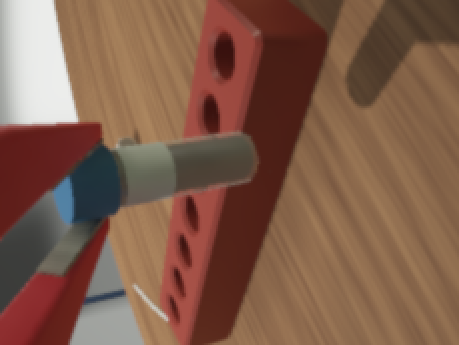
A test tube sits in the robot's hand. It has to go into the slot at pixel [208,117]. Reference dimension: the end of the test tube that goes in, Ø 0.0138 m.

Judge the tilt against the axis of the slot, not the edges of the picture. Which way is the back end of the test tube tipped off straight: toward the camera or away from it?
The back end is tipped toward the camera.
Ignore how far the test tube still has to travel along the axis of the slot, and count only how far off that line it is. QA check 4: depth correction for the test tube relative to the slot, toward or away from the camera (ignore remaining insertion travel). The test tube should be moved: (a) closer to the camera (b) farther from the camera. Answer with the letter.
b
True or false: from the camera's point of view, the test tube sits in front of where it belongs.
True
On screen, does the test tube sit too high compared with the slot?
No
